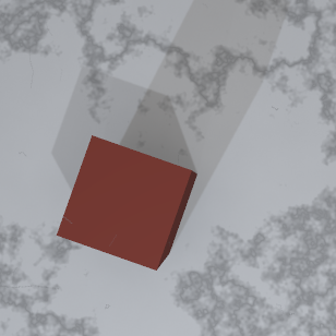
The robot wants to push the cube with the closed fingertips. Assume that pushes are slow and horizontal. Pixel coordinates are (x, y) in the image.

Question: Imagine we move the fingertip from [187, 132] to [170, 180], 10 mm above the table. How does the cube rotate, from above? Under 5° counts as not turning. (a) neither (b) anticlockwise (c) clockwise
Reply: c
